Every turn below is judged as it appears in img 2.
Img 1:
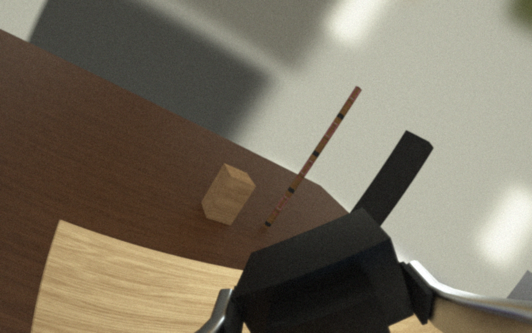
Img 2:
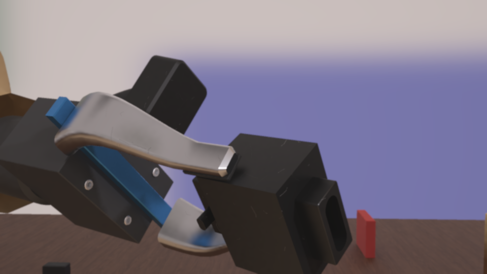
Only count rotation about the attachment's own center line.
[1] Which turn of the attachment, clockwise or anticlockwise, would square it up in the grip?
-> Anticlockwise
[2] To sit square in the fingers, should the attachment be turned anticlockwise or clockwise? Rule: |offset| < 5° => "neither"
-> Anticlockwise
